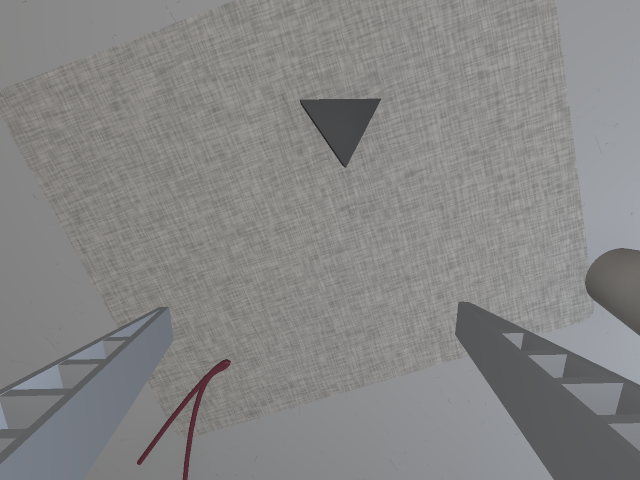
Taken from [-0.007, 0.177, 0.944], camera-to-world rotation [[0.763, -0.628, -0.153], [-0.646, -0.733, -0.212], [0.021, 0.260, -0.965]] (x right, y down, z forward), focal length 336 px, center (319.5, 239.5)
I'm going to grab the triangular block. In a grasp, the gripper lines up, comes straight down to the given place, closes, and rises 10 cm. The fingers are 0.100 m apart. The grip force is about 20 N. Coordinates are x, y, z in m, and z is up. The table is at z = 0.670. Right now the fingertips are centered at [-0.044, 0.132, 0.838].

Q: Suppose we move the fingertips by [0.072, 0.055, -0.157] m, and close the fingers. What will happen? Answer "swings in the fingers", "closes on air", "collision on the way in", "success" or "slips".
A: success

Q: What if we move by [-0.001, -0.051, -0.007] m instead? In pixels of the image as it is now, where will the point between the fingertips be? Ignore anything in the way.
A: [394, 399]

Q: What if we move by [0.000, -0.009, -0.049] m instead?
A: [325, 284]

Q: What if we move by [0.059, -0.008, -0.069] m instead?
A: [409, 199]

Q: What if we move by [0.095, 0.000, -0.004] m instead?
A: [540, 139]

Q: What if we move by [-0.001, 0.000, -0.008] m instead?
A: [313, 311]

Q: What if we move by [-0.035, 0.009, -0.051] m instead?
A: [251, 299]

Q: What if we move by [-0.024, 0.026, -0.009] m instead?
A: [220, 298]

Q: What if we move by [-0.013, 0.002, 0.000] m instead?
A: [284, 337]
